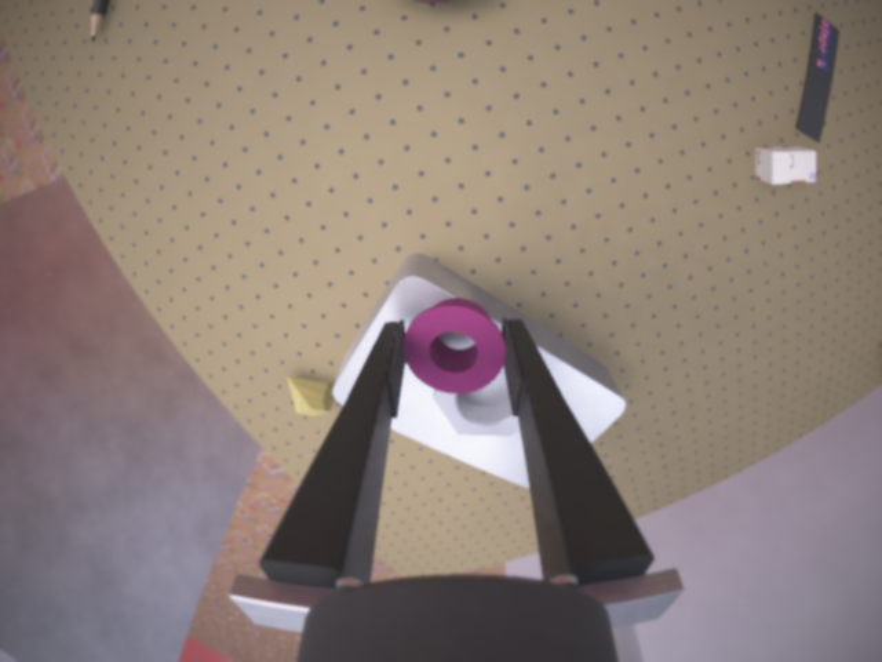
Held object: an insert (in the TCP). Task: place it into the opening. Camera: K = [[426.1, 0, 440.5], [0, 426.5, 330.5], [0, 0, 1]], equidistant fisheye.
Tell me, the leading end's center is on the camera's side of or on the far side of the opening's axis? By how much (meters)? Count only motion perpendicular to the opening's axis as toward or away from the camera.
Camera's side, 0.039 m
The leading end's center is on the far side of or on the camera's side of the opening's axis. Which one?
Camera's side
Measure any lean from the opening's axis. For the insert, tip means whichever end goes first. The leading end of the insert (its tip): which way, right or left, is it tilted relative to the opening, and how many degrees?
Right, 7°
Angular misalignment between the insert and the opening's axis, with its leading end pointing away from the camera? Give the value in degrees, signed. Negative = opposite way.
+1
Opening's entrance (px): (489, 399)
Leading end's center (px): (458, 329)
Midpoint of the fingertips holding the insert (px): (453, 336)
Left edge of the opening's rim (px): (456, 402)
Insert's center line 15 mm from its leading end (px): (454, 349)
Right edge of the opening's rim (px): (522, 396)
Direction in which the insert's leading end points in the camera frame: [0.14, -0.49, 0.86]
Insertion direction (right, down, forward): [0.02, -0.50, 0.87]
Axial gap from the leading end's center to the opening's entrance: 0.002 m
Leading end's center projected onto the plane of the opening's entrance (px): (458, 327)
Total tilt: 7°
